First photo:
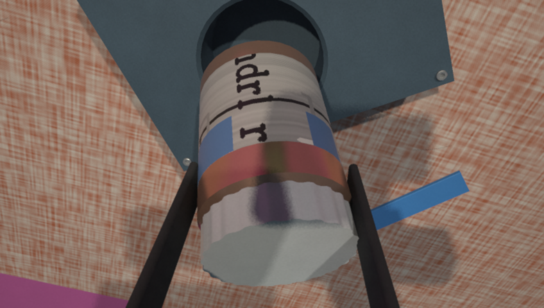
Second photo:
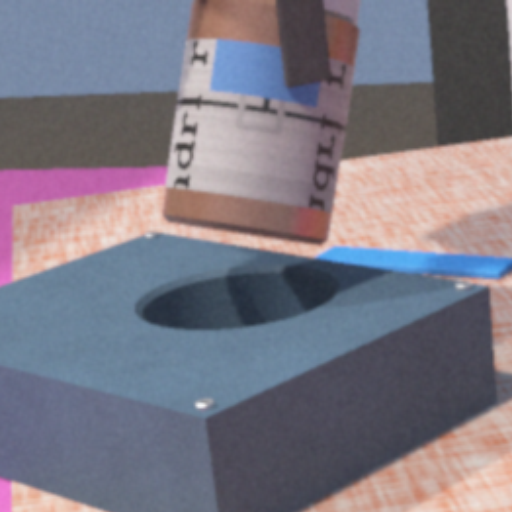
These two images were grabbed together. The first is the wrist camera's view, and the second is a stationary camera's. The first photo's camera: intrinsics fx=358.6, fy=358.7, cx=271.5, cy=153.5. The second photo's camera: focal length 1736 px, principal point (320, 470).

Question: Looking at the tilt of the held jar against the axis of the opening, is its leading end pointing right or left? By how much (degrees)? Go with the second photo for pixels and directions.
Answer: Left, 15°
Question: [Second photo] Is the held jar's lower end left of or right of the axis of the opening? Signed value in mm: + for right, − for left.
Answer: 5
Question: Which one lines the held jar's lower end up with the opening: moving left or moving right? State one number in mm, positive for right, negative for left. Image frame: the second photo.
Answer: -5
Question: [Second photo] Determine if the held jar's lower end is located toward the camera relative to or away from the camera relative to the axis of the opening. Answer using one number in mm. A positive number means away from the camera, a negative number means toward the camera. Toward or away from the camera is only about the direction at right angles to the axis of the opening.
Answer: 2
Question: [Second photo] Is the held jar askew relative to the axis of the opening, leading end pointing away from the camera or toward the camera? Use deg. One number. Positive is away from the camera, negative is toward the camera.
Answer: -16
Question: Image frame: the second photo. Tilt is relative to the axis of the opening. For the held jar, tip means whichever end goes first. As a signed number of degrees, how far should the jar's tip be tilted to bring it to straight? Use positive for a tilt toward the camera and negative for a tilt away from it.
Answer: -16°
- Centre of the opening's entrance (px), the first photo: (261, 65)
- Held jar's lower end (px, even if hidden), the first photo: (258, 88)
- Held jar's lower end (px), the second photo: (244, 234)
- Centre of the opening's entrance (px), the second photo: (237, 295)
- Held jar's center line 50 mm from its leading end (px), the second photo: (268, 70)
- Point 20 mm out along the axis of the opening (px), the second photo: (229, 233)
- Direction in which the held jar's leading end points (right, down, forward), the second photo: [-0.15, 0.98, 0.11]
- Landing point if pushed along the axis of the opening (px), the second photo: (251, 292)
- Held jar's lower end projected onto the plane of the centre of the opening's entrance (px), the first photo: (261, 74)
